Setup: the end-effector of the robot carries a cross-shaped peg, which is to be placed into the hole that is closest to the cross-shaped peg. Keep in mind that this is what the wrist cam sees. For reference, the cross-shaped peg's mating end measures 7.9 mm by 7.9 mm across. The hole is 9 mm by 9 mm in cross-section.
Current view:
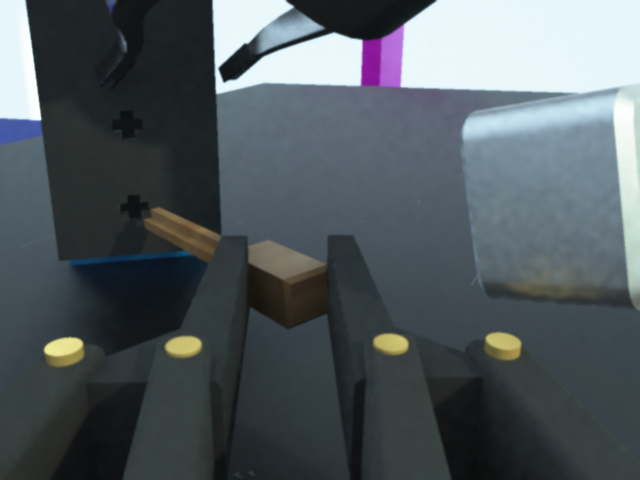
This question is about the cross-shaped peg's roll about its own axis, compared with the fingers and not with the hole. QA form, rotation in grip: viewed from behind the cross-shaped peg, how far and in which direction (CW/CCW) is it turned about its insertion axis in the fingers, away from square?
5.9° CCW

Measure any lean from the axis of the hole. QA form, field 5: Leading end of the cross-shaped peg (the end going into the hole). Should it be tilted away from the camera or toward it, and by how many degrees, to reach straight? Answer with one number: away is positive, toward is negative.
-2.4°

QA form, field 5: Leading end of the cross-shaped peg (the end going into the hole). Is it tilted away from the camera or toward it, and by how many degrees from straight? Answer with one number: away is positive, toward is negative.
2.4°

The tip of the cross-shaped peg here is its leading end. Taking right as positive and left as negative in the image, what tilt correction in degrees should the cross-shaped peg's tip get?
20.3°

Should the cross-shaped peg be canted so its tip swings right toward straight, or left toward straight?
Right

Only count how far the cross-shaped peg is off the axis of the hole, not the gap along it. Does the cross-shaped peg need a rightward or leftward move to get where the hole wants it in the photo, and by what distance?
Leftward, 6.3 mm

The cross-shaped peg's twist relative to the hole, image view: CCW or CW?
CCW

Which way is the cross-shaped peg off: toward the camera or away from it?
Away from the camera, 0.8 mm.
